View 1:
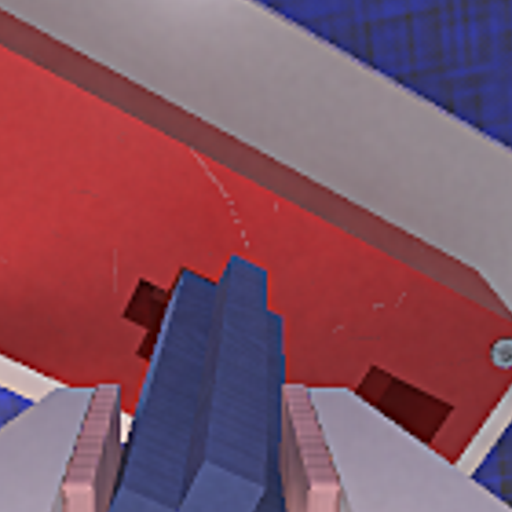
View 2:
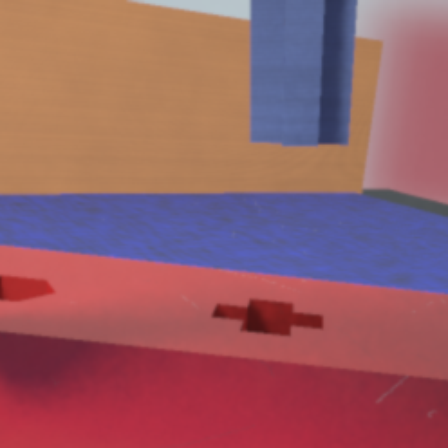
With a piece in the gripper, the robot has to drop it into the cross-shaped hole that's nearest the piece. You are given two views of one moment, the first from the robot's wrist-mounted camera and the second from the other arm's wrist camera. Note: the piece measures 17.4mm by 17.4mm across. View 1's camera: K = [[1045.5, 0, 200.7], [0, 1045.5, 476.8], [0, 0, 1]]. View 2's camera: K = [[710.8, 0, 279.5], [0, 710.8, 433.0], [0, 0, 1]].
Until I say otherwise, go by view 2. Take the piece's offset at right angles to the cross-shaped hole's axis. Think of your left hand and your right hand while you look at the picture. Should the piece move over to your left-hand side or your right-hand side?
It should move over to the left-hand side.

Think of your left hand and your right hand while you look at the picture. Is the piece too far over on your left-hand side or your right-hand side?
It's too far over on the right-hand side.

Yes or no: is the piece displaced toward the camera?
No

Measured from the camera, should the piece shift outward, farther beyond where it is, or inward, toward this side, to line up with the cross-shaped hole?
Inward

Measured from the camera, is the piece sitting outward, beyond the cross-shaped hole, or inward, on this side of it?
Outward

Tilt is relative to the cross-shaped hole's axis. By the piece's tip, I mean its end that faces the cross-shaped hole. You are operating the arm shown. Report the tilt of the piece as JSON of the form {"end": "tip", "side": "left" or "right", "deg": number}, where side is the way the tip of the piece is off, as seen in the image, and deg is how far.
{"end": "tip", "side": "right", "deg": 4}

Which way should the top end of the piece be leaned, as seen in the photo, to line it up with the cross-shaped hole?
Right

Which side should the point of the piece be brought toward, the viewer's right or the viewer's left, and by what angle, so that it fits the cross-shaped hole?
The viewer's left, 4°
